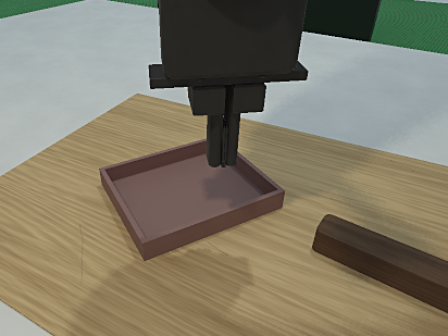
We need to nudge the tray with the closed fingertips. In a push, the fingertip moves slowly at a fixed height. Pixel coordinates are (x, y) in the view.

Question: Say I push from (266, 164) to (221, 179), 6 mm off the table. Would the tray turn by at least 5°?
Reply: No.
